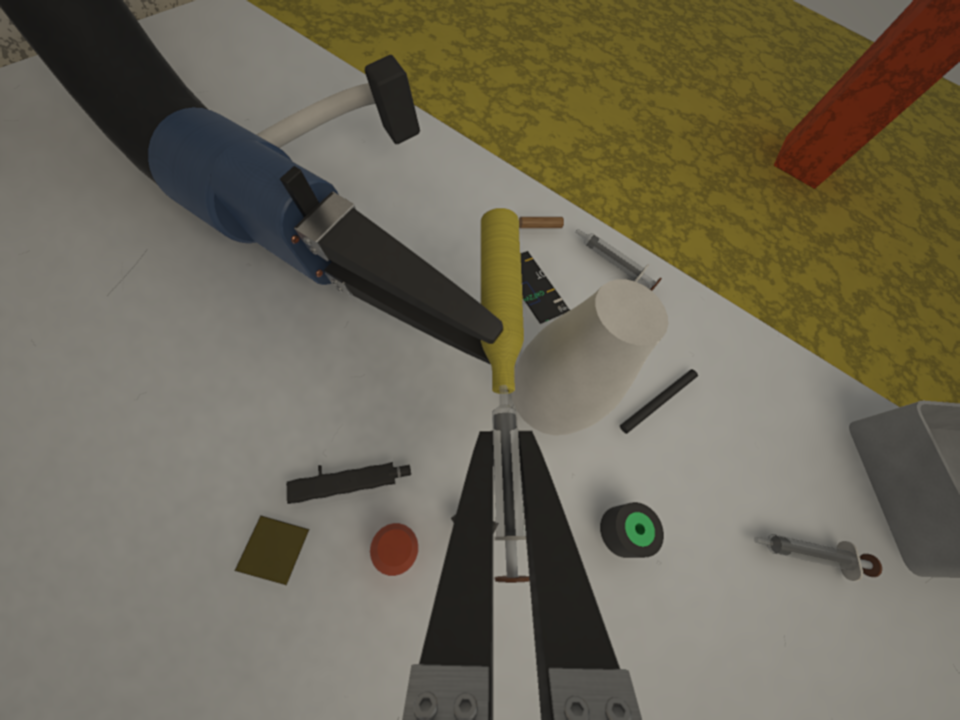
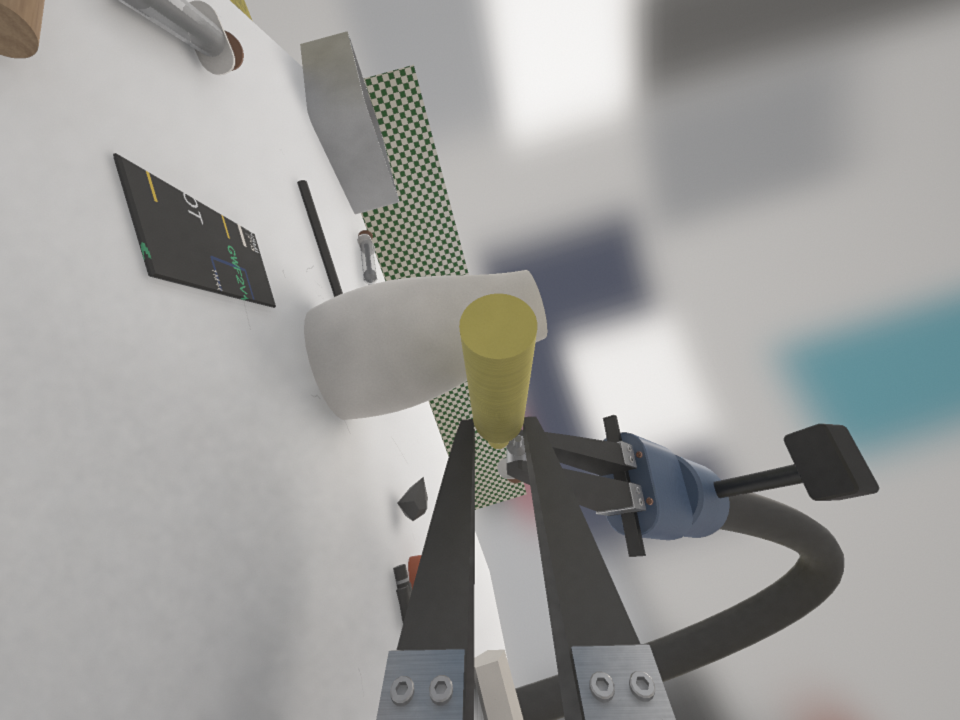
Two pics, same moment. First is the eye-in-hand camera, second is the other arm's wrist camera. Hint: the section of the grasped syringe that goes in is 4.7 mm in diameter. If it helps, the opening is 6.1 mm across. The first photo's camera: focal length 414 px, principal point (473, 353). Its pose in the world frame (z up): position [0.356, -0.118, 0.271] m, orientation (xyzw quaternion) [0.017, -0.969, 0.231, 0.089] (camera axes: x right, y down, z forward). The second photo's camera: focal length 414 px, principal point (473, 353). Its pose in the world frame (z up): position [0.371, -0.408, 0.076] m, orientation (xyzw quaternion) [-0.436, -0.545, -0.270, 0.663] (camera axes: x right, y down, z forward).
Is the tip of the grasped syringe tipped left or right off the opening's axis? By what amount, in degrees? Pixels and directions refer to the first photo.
Left, 1°

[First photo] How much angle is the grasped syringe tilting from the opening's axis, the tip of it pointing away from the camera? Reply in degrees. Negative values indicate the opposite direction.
1

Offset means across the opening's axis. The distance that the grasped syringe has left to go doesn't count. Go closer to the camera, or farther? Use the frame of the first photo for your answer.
Farther.

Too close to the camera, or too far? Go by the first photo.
Too close.
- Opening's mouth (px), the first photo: (503, 390)
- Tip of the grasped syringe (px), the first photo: (503, 386)
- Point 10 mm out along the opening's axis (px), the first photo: (503, 410)
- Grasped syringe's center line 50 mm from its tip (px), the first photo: (508, 494)
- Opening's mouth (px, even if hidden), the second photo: (498, 438)
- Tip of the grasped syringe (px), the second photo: (517, 438)
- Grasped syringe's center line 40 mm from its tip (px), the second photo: (516, 457)
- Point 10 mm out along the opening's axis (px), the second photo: (498, 444)
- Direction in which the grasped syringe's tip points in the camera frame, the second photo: [-0.07, -0.47, -0.88]
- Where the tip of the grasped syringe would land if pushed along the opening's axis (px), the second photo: (517, 438)
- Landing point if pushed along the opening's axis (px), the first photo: (503, 384)

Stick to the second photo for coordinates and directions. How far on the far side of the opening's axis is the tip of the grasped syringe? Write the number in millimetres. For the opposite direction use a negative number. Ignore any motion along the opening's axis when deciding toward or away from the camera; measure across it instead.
1.1

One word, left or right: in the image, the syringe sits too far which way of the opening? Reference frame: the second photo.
right

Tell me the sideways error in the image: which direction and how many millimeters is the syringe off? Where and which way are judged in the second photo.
Right, 10.1 mm
